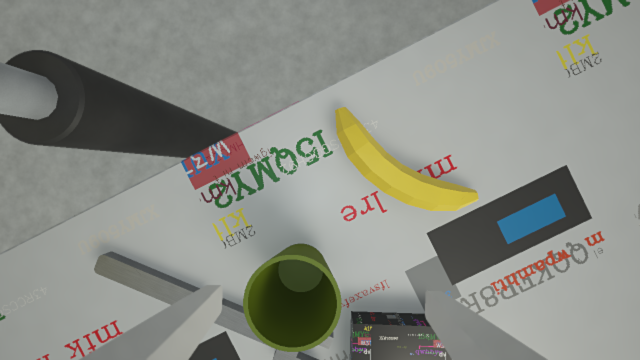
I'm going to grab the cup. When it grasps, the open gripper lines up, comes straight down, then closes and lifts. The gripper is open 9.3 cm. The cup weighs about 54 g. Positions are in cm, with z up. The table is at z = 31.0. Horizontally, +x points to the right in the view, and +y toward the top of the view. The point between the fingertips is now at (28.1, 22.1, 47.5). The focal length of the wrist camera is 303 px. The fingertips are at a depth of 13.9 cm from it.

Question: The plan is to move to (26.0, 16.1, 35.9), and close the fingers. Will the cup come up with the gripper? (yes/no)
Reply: yes
